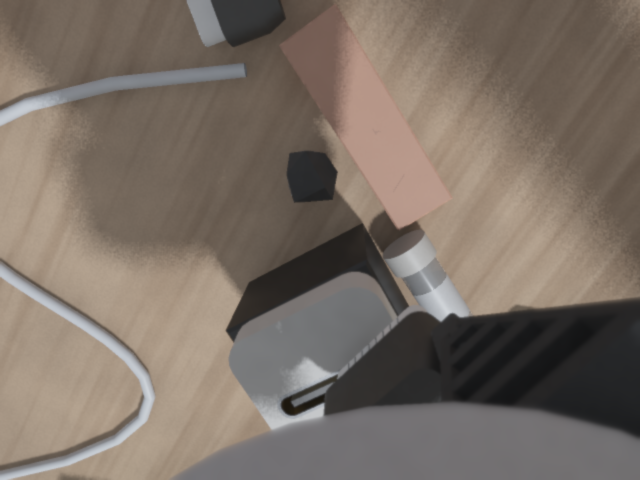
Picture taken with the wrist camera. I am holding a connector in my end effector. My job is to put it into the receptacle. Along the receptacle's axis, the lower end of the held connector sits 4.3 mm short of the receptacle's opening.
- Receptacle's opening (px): (331, 388)
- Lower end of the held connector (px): (381, 346)
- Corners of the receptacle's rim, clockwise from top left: (276, 401), (375, 356), (386, 374), (288, 418)
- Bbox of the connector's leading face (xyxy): [334, 300, 432, 388]
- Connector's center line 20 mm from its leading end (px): (385, 399)
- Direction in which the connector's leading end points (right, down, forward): [0.07, -0.40, 0.91]
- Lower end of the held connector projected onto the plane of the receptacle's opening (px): (380, 338)
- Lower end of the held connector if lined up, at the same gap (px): (330, 397)
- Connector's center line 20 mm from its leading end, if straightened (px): (387, 392)

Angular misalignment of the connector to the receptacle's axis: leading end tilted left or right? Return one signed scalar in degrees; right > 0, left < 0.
1

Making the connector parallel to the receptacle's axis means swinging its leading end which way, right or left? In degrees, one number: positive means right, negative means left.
-1

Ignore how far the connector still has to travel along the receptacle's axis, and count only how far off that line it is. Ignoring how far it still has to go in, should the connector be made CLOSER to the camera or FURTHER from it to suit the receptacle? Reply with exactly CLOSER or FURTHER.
FURTHER

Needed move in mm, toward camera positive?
-16 mm

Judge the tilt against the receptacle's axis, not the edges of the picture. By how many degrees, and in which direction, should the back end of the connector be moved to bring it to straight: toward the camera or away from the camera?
6°, toward the camera

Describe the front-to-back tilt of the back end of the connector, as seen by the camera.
Leaning away from the camera

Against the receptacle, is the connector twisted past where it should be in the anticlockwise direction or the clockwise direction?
anticlockwise
